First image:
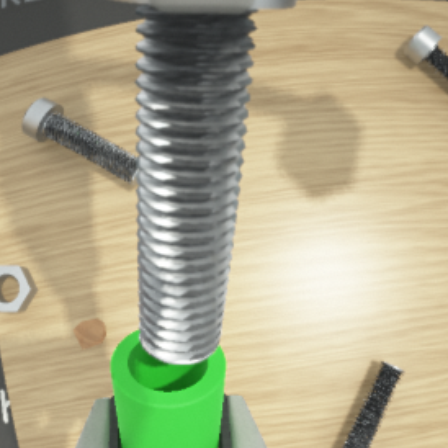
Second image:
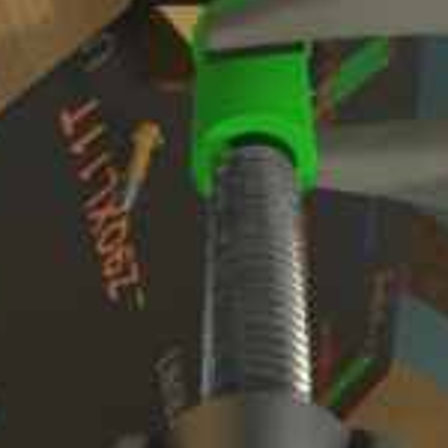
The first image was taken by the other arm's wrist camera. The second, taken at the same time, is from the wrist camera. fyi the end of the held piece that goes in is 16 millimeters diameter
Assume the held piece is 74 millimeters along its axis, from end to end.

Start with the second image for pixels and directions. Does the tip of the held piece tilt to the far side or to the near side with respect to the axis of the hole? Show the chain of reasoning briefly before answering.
If it were straight, the held piece would be seen about 39° from end-on
It's seen about 36° from end-on
Its back end leans 39 - 36 = 3° to the near side, so its tip points to the far side
Answer: Far side

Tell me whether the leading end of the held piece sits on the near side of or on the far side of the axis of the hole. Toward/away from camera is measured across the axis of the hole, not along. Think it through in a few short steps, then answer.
The second image: tip at [254, 179], hole at [254, 166]
The first image: tip at [179, 337], hole at [168, 360]
Let g be the gap along the axis, d the offset away from the second image's camera, and s the offset to the right in the second image
s ≈ 0.1 mm
In the second image it looks 2.3 mm out along the axis: 0.61 g + 0.79 d = 2.3
In the first image it looks 2.4 mm across the axis (right is positive): -1.0 d - 0.07 s = 2.4
Solving: g = 6.9 mm, d = -2.4 mm
Answer: Near side
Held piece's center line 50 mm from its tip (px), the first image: [193, 77]
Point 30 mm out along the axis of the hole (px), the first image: [164, 235]
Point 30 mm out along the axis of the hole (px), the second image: [256, 277]
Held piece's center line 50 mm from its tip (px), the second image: [257, 385]
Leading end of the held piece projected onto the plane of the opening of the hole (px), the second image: [254, 156]
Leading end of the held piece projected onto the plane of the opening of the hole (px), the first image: [179, 361]
